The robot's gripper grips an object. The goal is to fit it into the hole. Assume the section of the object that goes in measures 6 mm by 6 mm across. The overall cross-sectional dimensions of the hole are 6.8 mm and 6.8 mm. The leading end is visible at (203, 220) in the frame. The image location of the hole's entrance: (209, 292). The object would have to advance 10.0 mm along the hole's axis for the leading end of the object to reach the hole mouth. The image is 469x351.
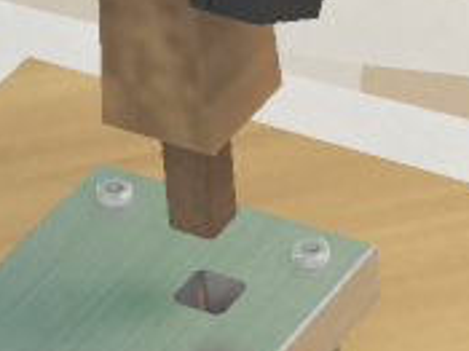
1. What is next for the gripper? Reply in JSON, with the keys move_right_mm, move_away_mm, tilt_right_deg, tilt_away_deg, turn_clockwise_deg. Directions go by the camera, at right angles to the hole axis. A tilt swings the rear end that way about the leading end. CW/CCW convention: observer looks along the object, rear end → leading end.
{"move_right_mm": 0.0, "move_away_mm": 0.0, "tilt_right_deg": 0, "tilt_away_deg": 0, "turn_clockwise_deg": 0}

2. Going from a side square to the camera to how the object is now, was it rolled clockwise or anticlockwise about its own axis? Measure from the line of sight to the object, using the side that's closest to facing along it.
Clockwise
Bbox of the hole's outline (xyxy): [168, 267, 251, 317]
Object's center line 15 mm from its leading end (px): (193, 110)
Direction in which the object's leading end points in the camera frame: [0.13, 0.86, 0.49]
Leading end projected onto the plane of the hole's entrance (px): (209, 292)
